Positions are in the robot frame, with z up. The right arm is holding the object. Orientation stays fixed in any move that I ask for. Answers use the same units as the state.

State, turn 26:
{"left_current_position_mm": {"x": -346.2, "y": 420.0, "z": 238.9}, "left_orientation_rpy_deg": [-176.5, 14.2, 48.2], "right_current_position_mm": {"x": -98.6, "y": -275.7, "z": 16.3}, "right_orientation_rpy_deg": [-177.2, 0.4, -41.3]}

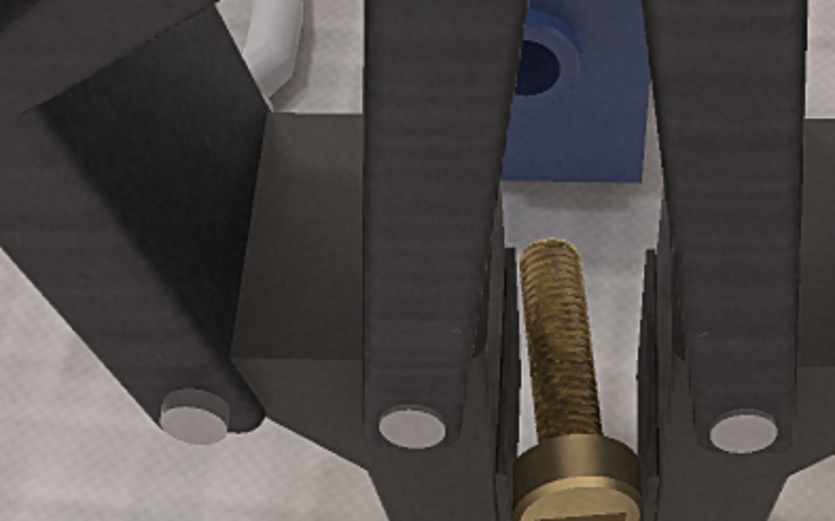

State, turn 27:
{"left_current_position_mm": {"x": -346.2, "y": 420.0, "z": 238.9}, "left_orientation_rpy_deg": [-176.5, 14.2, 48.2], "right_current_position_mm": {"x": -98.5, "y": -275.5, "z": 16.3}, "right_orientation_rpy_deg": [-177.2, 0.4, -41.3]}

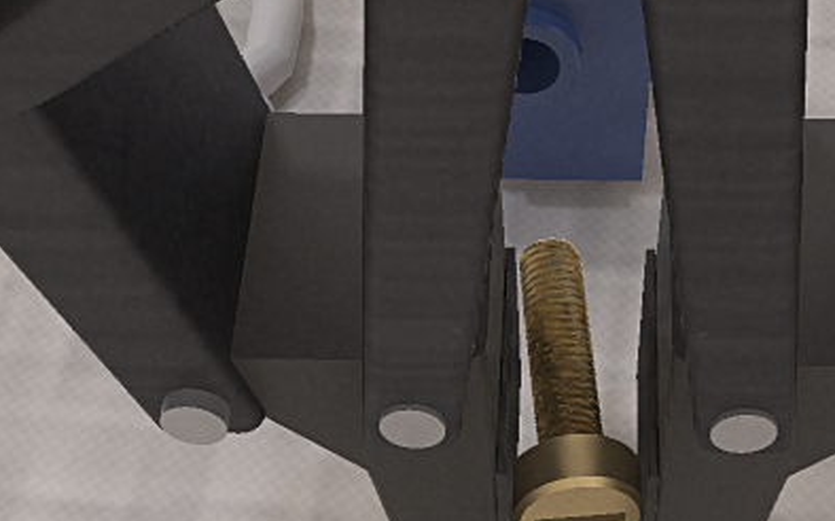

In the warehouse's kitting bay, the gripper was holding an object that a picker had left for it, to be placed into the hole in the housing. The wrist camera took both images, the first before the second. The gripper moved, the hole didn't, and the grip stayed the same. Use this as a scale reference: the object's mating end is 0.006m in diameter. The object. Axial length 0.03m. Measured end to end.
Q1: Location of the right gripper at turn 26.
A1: {"x": -98.6, "y": -275.7, "z": 16.3}
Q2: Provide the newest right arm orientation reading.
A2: [-177.2, 0.4, -41.3]
